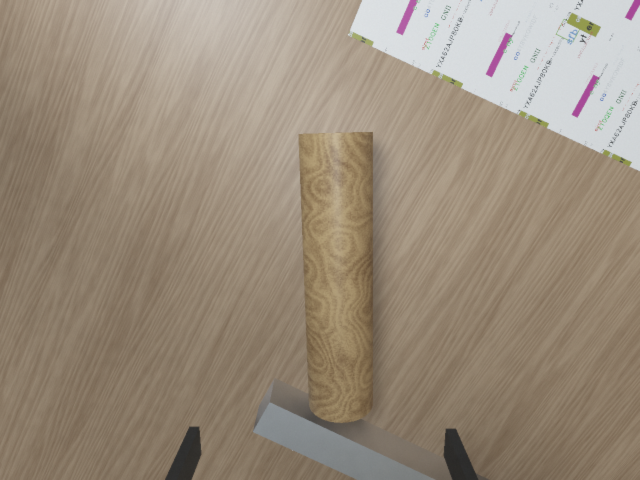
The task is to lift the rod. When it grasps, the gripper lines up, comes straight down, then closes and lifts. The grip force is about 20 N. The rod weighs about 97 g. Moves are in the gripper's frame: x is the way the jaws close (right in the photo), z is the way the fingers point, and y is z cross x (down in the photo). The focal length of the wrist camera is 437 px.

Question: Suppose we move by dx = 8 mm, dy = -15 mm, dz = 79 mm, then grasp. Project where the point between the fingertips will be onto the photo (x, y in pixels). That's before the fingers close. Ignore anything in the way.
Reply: (340, 299)

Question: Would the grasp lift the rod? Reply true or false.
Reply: false

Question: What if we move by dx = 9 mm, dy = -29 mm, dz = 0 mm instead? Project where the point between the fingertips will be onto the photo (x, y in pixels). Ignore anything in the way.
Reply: (352, 355)

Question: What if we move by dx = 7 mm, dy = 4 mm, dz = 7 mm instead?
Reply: (342, 436)

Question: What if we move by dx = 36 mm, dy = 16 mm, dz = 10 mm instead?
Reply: (430, 461)

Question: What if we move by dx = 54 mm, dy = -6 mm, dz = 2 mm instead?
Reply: (498, 419)

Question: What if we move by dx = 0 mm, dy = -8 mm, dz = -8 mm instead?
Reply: (321, 434)

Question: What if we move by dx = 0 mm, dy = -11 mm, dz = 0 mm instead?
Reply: (322, 407)

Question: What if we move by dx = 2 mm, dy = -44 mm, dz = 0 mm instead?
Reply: (330, 305)
